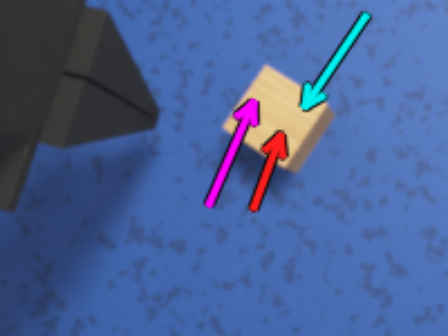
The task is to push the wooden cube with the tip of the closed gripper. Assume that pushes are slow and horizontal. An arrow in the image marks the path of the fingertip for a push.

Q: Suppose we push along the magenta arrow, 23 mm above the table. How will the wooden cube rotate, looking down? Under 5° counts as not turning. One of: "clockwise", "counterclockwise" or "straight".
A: clockwise
